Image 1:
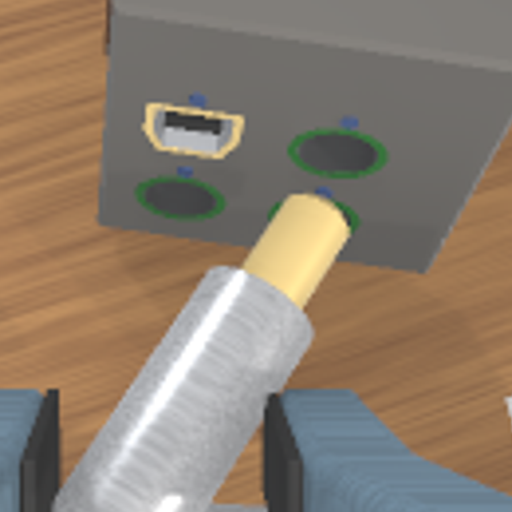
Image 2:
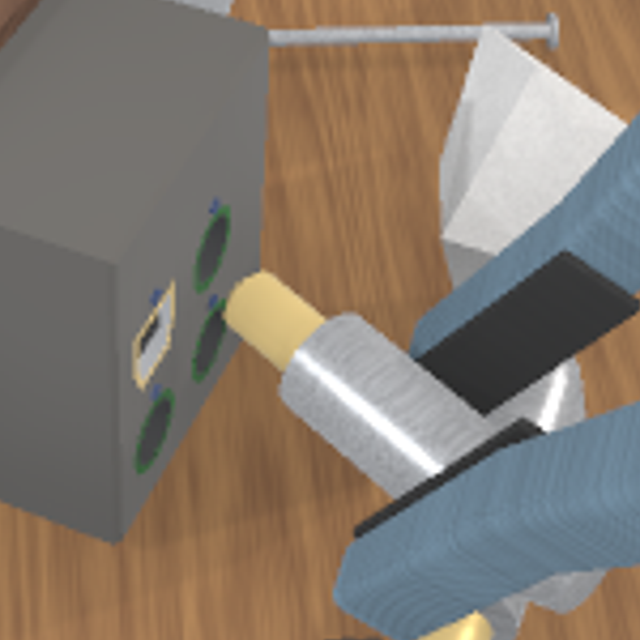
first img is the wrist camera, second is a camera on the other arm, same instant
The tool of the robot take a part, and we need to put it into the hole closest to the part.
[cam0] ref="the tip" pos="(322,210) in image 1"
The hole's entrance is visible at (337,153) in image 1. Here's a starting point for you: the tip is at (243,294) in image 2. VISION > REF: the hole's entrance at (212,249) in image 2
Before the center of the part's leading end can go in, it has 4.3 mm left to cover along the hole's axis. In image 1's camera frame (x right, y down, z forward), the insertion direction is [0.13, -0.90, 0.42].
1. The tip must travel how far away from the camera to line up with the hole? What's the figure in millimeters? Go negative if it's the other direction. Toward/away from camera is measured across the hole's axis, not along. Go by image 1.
-5
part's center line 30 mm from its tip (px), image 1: (181,425)
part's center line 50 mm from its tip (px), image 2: (546,548)
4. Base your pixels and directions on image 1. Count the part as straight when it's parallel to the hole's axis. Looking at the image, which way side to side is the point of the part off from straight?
Right
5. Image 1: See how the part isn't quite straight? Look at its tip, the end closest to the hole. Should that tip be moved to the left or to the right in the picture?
Left
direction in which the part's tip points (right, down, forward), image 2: [-0.64, -0.54, 0.55]
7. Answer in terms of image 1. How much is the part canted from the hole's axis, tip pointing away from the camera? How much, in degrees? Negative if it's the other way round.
3
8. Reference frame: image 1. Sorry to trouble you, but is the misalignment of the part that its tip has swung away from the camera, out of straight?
Yes
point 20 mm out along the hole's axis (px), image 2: (368,301)
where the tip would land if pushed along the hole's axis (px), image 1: (325,176)
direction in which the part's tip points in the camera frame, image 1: [0.53, -0.75, 0.38]
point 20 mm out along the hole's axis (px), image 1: (322,321)
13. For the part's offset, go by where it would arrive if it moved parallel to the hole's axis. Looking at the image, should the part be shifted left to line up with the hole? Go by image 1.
No
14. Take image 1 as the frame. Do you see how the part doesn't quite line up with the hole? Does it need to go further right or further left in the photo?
It needs to go further right.
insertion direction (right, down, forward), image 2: [-0.90, -0.30, 0.31]
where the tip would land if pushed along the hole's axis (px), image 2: (210,283)
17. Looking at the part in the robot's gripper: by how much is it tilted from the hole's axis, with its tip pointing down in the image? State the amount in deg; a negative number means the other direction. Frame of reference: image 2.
-18
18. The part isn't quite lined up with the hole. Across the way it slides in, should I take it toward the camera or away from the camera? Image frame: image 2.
toward
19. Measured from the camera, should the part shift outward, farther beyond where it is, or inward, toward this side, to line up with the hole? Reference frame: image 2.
Inward
